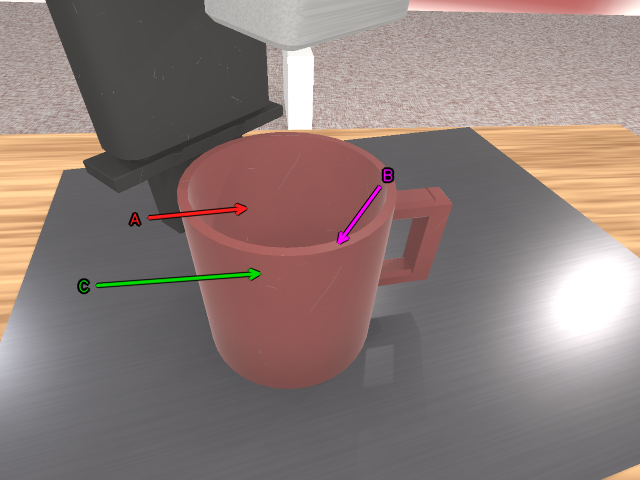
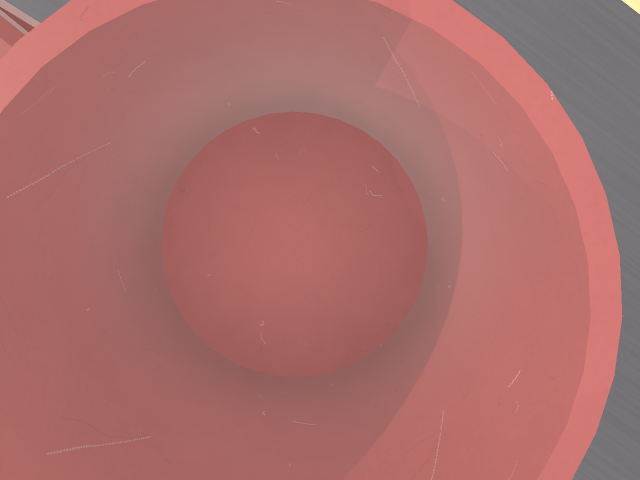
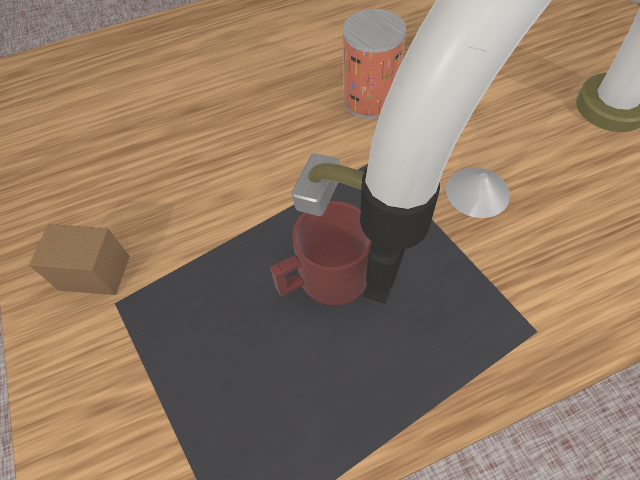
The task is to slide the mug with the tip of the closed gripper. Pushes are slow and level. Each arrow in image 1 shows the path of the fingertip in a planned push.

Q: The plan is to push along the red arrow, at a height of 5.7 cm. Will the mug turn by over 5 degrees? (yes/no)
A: yes
